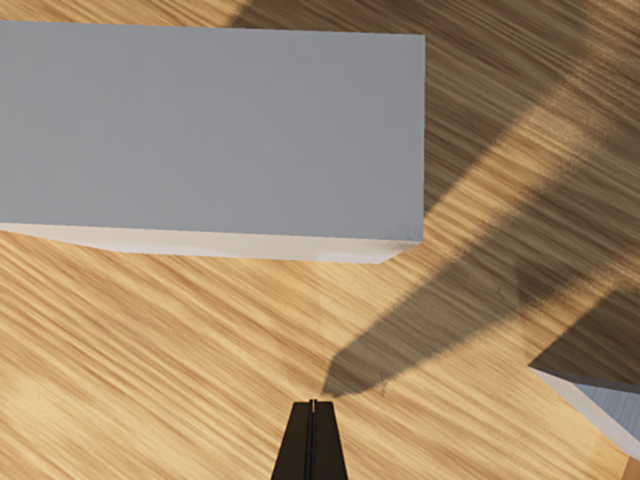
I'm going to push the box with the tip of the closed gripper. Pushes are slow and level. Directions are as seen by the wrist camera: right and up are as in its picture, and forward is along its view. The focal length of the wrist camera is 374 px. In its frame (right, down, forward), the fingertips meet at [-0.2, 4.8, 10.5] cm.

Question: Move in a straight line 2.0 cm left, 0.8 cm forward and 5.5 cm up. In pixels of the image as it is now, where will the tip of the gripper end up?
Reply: [249, 219]

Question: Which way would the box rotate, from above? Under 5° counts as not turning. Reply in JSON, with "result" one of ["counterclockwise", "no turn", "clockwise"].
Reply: {"result": "no turn"}
